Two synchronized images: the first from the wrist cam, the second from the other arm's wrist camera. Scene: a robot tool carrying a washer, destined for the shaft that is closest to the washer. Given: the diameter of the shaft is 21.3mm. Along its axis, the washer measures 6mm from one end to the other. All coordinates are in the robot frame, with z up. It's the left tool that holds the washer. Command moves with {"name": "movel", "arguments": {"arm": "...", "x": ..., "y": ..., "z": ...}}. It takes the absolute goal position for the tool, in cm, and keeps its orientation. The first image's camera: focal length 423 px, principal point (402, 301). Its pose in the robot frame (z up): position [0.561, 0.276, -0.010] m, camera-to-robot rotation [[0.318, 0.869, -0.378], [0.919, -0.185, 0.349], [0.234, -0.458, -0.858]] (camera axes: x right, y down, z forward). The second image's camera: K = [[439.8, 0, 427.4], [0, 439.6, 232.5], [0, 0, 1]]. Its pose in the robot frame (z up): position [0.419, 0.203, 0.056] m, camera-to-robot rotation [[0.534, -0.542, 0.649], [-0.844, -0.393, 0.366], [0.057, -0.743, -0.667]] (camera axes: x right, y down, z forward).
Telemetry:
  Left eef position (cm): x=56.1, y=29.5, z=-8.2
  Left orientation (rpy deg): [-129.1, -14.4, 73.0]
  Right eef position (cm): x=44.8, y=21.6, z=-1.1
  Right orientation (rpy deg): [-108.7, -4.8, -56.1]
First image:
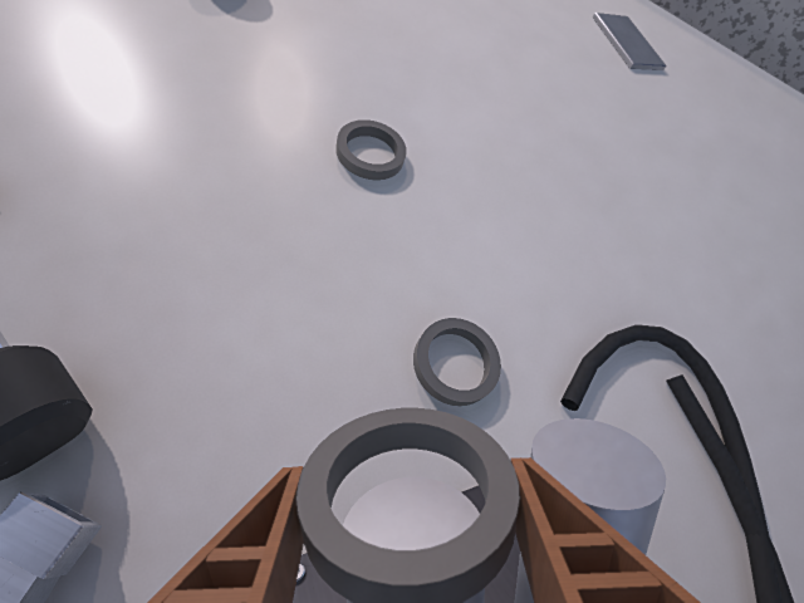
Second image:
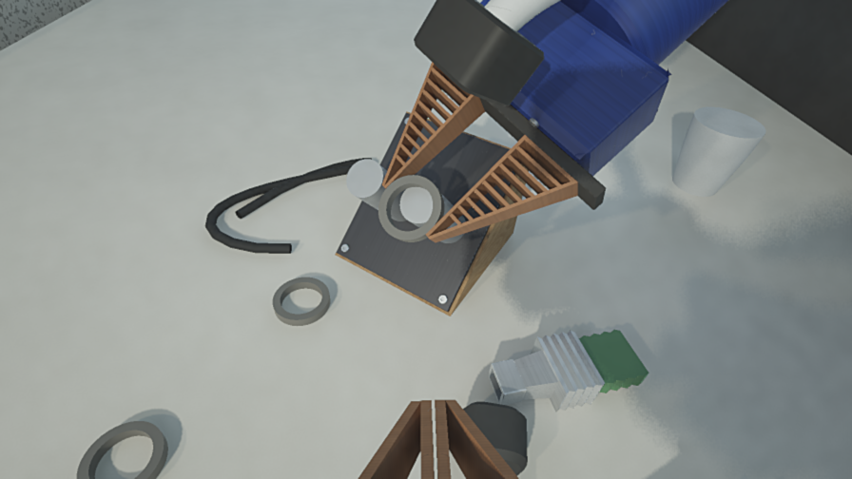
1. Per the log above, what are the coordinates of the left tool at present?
x=56.1, y=29.5, z=-8.2

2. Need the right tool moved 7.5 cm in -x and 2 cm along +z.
{"name": "movel", "arguments": {"arm": "right", "x": 37.3, "y": 21.6, "z": 0.9}}

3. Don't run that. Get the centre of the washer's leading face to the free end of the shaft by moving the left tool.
{"name": "movel", "arguments": {"arm": "left", "x": 56.5, "y": 29.4, "z": -7.9}}
